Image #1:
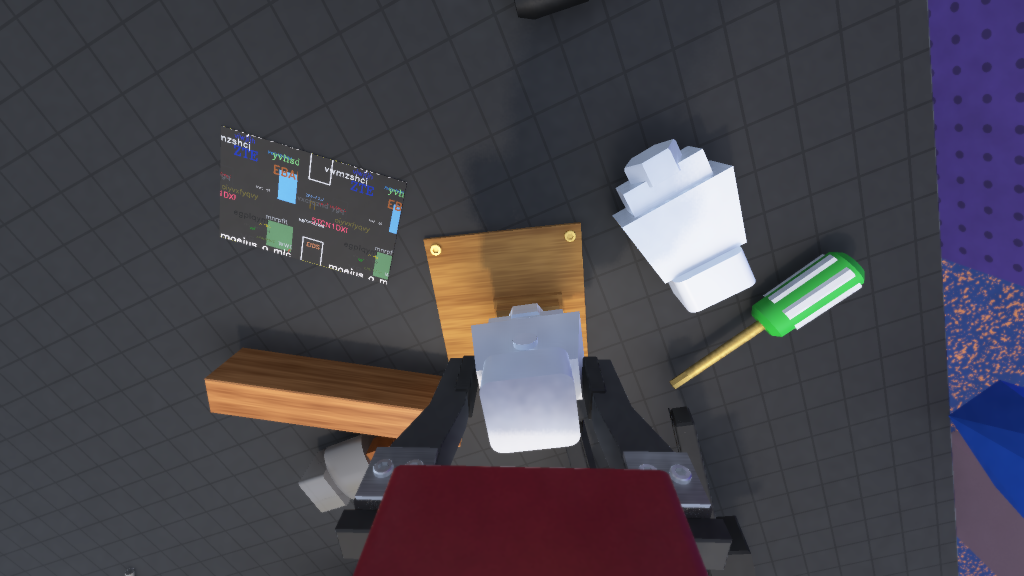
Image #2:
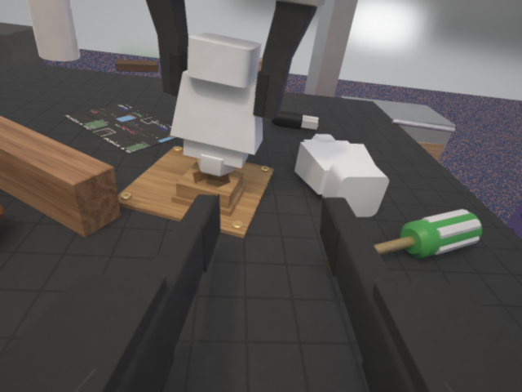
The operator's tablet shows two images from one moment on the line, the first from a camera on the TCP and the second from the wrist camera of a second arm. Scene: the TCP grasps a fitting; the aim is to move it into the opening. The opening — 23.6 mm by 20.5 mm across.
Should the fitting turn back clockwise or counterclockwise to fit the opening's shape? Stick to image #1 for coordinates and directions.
clockwise

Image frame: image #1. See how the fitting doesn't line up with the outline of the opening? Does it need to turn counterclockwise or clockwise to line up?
clockwise

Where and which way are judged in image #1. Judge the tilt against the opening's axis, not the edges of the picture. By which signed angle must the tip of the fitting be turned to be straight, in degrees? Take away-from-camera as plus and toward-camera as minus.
-2°

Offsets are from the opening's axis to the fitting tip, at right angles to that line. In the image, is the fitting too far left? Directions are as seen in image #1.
Yes

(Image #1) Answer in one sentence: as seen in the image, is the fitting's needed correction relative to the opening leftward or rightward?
Its needed correction is rightward.

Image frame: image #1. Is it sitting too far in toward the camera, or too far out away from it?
Too far in toward the camera
